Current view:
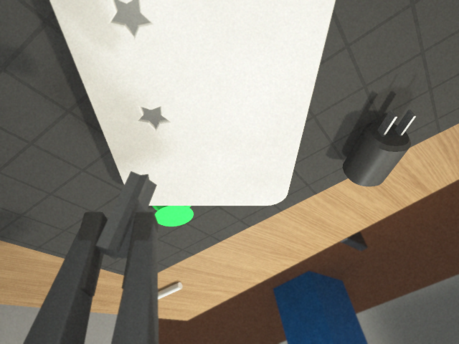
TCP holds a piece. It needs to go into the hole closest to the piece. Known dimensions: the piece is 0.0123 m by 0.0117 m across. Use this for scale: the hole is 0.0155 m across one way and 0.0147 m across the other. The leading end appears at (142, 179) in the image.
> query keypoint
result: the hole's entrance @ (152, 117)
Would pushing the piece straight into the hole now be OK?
No. Swing the piece's rear end 10° to the right and 6° toward the viewer, pivoting on its leading end. Shift the piece 1.2 mm to the left and 1.7 mm toward the viewer. Then guide it straight in.
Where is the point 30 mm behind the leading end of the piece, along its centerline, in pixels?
(114, 244)
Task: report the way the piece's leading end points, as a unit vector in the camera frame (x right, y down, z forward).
[0.20, -0.80, 0.57]
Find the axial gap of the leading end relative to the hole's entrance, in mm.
36.9 mm
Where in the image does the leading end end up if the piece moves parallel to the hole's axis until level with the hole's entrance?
(154, 120)
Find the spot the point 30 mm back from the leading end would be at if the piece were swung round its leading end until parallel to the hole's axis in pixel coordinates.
(129, 244)
